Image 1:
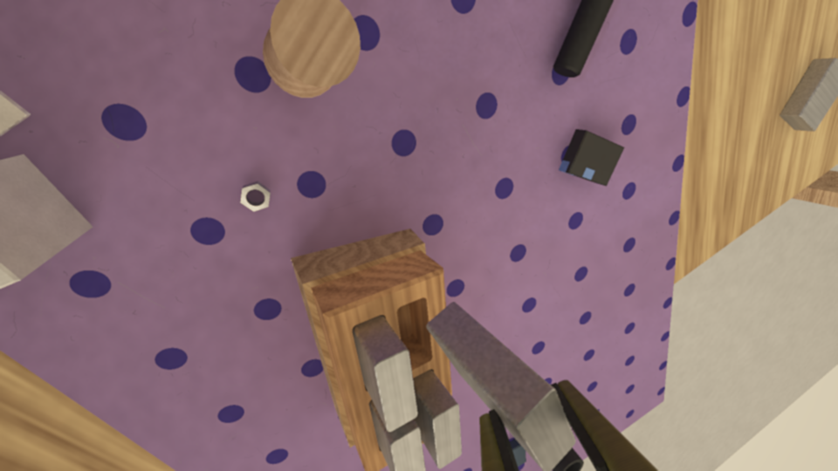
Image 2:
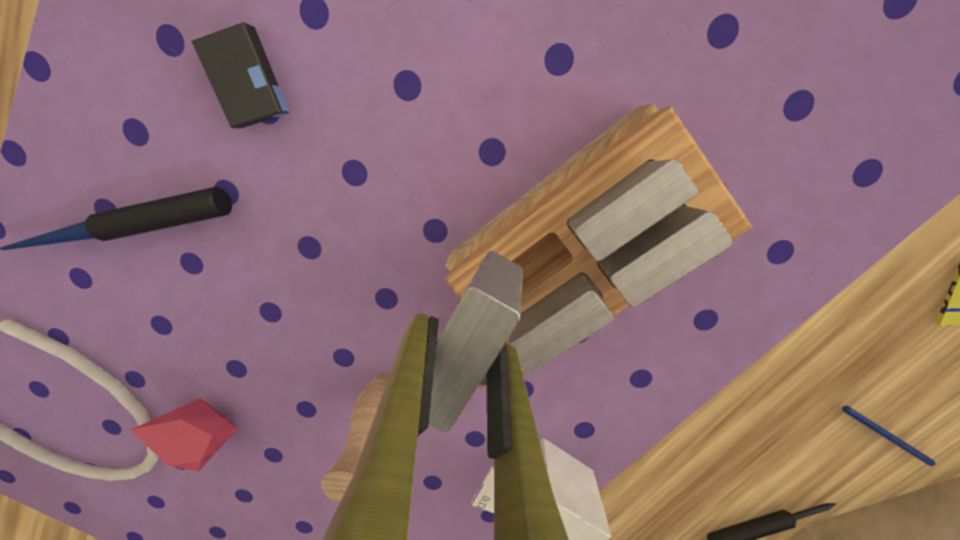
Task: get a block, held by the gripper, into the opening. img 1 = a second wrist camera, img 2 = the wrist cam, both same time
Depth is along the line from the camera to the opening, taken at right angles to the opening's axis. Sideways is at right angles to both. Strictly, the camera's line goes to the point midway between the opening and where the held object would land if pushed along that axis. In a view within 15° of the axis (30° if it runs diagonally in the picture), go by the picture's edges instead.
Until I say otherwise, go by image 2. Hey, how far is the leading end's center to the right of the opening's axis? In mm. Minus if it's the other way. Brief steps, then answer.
Leading end at (480, 303), opening at (525, 273)
Gap along the axis ≈ 23.1 mm
Pushed straight in, it lands at (488, 282)
Its miss has a component of 34.0 px left
Scale that way ≈ 2.76 px/mm
Offset = 34.0 / 2.76 = 12.3 mm
=> -12.3
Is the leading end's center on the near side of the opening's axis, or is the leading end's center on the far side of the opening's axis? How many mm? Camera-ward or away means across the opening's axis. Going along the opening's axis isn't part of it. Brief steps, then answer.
Image 2: leading end at (480, 303), opening at (525, 273)
Image 1: leading end at (457, 340), opening at (415, 336)
Let g be the gap along the axis, d the offset away from image 2's camera, and s the offset to the right in image 2
s ≈ -12.3 mm
In image 2 it looks 9.9 mm out along the axis: 0.26 g + 0.95 d + 0.17 s = 9.9
In image 1 it looks 10.4 mm out along the axis: 0.73 g - 0.65 d + 0.2 s = 10.4
Solving: g = 23.2 mm, d = 6.3 mm
=> 6.3 mm to the far side
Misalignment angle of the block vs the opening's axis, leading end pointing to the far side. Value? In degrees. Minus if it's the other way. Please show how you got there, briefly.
Leading end at (480, 303)
30 mm back along its center line: (464, 345)
If it were straight, that would be at (464, 347)
The difference has a component of 1.4 px to the near side
At about 3.91 px/mm, that's 1.4 / 3.91 = 0.4 mm
Its tail end leans asin(0.4 / 30) = 1° that way, so its leading end points to the far side
=> 1
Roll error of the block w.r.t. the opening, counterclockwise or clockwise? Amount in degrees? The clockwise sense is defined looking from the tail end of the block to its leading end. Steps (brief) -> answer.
Across its leading end, its midline runs from (463, 294) to (497, 313)
Matched to the opening, that would run from (468, 288) to (492, 318)
So it's rolled about 23° counterclockwise
=> 23° counterclockwise
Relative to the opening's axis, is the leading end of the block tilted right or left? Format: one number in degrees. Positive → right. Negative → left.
0
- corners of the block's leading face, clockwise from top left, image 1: (424, 324), (453, 299), (485, 353), (461, 376)
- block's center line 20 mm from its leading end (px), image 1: (497, 381)
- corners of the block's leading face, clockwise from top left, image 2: (489, 248), (525, 268), (472, 355), (439, 336)
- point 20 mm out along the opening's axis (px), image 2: (524, 289)
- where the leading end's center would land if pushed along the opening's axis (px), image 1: (424, 305)
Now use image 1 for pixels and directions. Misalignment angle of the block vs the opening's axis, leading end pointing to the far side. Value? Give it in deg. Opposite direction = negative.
-1
